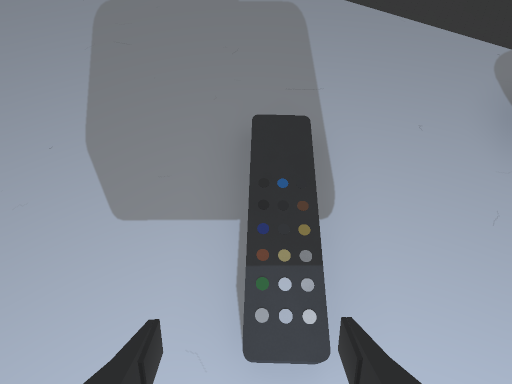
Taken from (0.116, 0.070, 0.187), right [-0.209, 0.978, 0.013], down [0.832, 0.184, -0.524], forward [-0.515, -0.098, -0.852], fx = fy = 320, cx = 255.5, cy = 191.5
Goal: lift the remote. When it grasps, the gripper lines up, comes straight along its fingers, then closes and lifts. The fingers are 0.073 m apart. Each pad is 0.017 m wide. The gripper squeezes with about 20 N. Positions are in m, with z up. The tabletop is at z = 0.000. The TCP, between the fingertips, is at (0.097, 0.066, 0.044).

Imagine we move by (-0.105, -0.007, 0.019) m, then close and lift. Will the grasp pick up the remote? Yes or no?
No
